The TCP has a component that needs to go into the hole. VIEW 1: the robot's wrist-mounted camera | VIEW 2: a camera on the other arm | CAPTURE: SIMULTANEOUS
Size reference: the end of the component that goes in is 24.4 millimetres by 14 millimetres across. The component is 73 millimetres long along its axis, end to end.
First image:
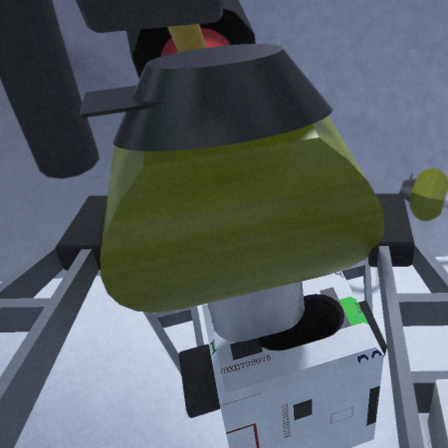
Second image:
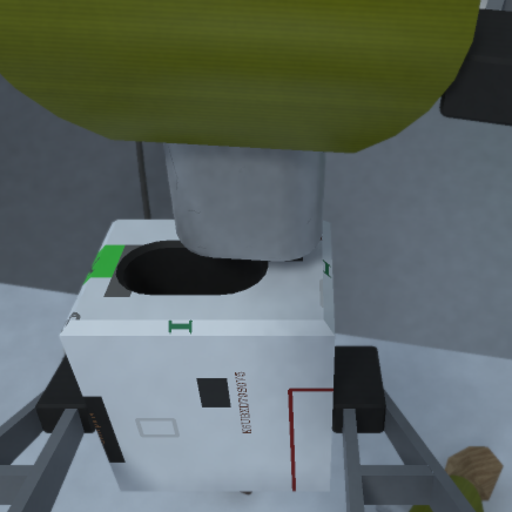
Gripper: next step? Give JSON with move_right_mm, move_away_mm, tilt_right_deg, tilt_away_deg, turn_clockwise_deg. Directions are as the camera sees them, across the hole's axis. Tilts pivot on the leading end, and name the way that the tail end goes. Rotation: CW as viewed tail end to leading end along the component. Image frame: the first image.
{"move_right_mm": 10.3, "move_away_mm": 2.1, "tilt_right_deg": 2, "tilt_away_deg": 0, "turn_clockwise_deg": -3}
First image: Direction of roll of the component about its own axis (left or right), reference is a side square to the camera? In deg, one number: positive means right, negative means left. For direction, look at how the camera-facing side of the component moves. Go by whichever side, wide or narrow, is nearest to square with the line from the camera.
2
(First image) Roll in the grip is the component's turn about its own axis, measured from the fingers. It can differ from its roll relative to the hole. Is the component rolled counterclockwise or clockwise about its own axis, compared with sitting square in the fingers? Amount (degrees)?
Counterclockwise, 15°
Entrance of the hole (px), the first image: [298, 320]
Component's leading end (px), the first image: [259, 316]
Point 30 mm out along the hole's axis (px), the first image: [294, 241]
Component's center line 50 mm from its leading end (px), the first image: [234, 161]
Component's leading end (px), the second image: [249, 236]
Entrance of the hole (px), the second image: [192, 266]
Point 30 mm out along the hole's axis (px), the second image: [164, 96]
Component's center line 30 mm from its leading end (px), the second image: [241, 51]
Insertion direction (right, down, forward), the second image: [0.00, 0.75, 0.66]
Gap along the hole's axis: 6 mm
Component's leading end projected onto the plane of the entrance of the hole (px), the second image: [252, 265]
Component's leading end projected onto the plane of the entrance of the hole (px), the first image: [261, 331]
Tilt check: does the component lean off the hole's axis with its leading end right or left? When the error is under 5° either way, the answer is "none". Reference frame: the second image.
none
